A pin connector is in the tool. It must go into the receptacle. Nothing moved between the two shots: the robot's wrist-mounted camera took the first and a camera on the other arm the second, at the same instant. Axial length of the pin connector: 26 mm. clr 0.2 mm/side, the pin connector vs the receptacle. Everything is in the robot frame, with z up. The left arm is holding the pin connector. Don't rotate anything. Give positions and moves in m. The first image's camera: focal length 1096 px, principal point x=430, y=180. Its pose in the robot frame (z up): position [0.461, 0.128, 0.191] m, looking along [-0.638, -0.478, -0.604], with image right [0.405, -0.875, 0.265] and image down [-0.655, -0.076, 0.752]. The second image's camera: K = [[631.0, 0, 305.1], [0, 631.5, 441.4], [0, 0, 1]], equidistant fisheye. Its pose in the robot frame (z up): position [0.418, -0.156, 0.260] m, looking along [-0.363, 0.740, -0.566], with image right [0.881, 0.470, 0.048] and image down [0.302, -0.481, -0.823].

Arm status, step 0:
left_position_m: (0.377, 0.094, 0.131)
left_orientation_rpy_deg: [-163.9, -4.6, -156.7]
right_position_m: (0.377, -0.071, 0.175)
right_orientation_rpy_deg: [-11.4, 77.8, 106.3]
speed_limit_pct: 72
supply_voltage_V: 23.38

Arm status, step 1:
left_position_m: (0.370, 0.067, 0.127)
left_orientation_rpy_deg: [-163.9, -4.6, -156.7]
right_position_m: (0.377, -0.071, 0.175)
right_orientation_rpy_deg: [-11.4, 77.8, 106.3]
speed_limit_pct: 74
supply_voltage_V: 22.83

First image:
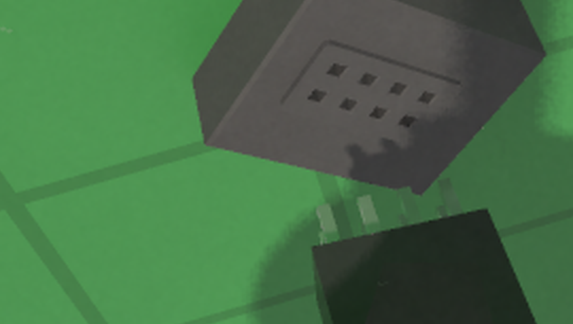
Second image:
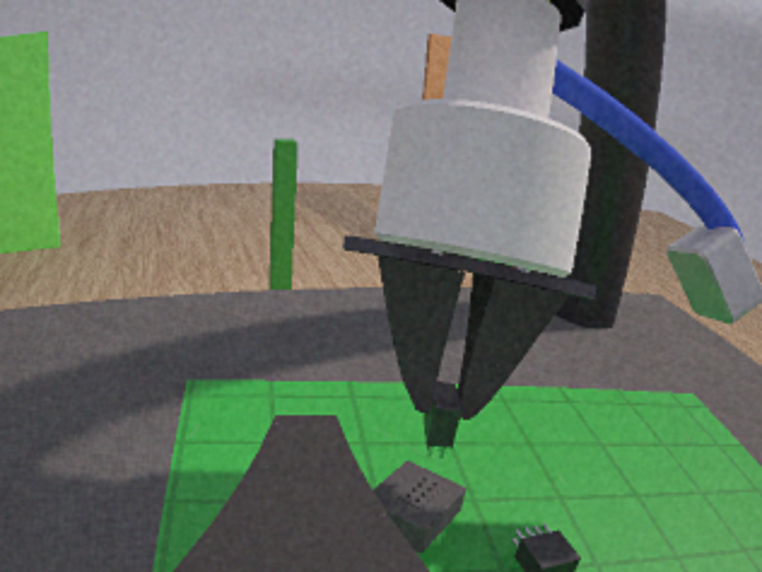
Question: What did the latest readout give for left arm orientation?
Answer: [-163.9, -4.6, -156.7]
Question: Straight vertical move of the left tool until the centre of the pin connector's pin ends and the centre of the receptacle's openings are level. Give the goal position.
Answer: (0.370, 0.067, 0.106)
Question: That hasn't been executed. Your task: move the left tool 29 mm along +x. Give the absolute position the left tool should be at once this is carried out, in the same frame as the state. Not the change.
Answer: (0.399, 0.067, 0.127)
